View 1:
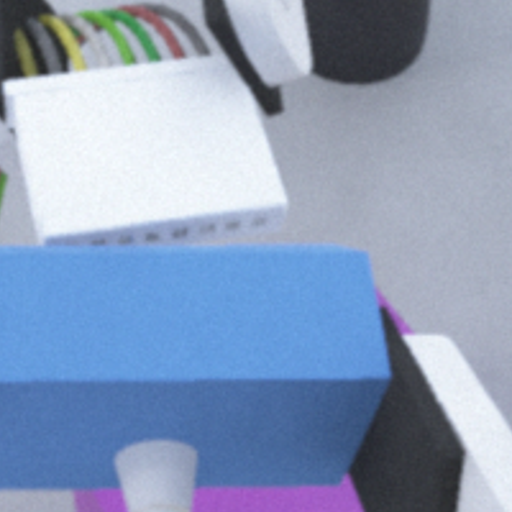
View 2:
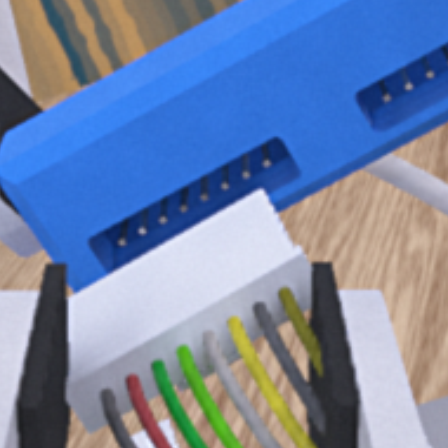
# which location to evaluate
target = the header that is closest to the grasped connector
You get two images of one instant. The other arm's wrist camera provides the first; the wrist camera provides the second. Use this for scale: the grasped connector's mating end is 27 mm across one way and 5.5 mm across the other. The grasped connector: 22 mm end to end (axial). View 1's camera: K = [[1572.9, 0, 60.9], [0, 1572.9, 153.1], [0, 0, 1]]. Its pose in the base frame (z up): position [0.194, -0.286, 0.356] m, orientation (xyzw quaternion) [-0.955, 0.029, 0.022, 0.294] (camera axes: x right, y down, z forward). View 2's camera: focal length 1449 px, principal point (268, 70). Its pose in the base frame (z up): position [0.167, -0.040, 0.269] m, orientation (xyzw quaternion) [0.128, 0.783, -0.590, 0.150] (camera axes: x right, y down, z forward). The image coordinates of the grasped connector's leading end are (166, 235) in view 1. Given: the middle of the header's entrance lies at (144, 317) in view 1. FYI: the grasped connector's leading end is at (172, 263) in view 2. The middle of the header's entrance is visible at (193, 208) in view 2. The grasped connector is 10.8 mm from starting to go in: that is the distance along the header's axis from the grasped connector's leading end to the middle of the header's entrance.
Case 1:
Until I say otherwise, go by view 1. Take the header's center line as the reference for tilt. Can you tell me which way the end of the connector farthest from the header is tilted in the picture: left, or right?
Left
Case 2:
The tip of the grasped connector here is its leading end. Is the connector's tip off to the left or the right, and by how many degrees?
The right, 8.3°
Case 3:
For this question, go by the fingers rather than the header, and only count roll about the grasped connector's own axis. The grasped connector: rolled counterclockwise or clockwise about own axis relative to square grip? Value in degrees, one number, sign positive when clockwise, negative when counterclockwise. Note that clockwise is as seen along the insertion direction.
-28.9
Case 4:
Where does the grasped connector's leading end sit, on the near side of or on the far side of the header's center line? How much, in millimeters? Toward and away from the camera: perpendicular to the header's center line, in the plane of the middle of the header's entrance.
Far side, 1.3 mm
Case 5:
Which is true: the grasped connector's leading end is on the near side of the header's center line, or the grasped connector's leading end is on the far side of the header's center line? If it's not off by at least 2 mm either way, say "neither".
neither
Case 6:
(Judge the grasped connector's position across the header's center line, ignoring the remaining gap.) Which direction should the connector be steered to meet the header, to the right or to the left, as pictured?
It should be steered to the left.
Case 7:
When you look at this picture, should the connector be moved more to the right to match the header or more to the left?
left
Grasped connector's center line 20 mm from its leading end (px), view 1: (127, 95)
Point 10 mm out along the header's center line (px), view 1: (137, 237)
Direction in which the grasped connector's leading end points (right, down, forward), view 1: [0.18, 0.78, -0.60]
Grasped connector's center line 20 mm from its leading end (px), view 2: (193, 335)
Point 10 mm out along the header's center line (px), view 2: (192, 241)
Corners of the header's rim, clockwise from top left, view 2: (84, 240), (278, 134), (303, 175), (111, 279)
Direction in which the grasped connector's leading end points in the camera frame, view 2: [-0.17, -0.25, 0.95]
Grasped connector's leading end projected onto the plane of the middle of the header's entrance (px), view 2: (174, 225)
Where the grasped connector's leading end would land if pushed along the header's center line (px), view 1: (174, 321)
